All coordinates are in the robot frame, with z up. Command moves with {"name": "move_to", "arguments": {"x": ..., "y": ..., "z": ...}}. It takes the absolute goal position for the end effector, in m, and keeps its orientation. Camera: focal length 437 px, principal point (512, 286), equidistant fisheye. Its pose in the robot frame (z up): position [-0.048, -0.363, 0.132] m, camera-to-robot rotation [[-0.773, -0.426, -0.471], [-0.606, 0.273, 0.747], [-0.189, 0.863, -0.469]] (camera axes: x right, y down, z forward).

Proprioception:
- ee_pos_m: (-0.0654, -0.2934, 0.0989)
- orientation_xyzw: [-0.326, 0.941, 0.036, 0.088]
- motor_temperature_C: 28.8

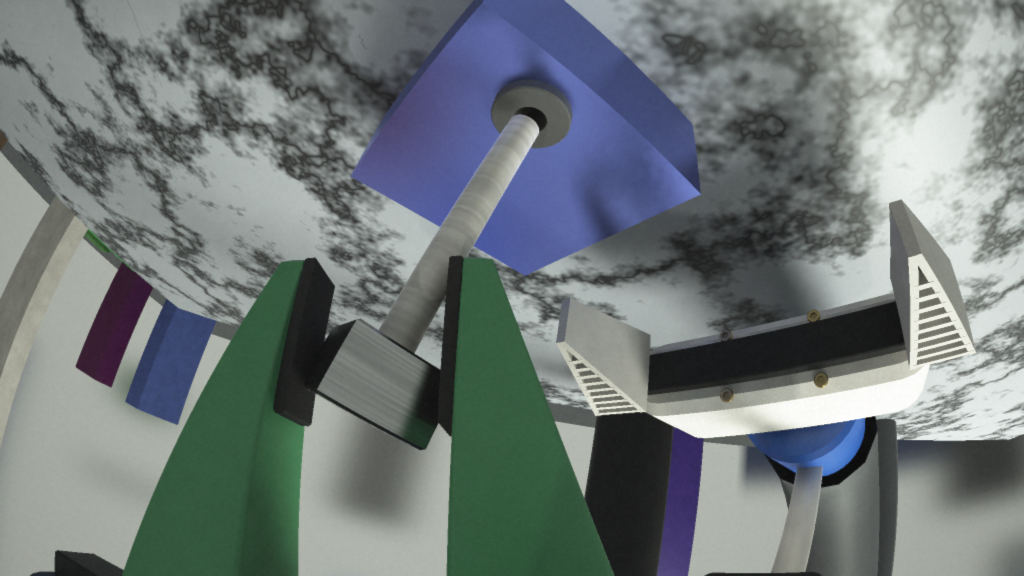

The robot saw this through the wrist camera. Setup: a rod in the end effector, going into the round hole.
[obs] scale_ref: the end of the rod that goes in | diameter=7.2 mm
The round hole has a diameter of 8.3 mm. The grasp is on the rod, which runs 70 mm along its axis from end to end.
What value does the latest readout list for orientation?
[-0.326, 0.941, 0.036, 0.088]

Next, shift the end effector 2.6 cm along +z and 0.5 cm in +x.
{"name": "move_to", "arguments": {"x": -0.0604, "y": -0.2934, "z": 0.1249}}

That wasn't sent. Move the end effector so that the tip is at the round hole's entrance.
{"name": "move_to", "arguments": {"x": -0.0680, "y": -0.2905, "z": 0.0913}}
